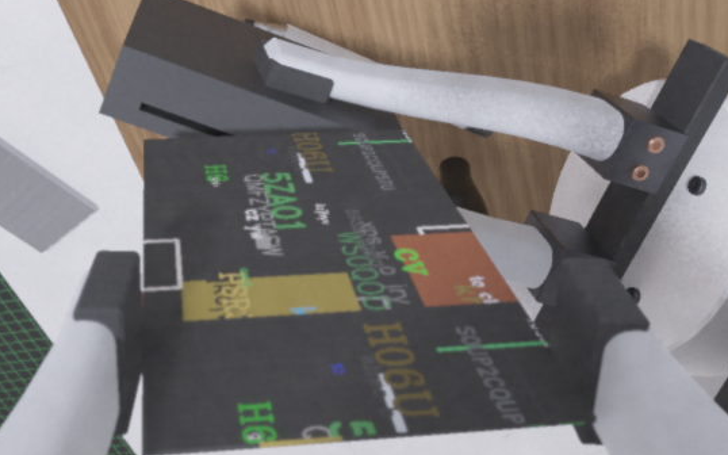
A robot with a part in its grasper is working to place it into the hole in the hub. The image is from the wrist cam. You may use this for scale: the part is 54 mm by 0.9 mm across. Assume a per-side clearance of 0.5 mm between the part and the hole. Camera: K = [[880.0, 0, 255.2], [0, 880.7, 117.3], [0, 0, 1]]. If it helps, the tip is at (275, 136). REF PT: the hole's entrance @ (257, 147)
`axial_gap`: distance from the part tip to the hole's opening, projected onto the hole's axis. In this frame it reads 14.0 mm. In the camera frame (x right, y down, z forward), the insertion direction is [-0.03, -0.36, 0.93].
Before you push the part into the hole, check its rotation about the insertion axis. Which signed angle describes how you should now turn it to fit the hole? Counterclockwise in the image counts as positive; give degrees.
-21.1°

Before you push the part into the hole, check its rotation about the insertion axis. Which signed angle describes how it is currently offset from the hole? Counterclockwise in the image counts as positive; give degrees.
+21.1°

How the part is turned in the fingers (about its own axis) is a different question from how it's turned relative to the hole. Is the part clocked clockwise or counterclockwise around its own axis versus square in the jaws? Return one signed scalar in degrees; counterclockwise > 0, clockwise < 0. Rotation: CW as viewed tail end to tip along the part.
-0.2

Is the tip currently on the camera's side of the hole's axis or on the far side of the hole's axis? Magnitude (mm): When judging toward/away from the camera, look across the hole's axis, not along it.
Camera's side, 8.1 mm

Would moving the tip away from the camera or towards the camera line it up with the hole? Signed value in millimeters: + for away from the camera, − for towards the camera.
8.1

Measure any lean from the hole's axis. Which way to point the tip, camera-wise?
Away from the camera.

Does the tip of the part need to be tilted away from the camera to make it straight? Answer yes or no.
yes

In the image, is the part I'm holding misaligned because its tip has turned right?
No

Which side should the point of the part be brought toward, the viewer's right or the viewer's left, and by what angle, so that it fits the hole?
The viewer's right, 4.8°

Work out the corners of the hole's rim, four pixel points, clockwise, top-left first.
(143, 102), (368, 183), (365, 190), (140, 110)

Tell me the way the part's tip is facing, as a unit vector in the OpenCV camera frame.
[-0.11, -0.39, 0.91]

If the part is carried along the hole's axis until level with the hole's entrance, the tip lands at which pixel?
(272, 112)

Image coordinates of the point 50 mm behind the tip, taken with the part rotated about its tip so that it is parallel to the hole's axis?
(291, 259)
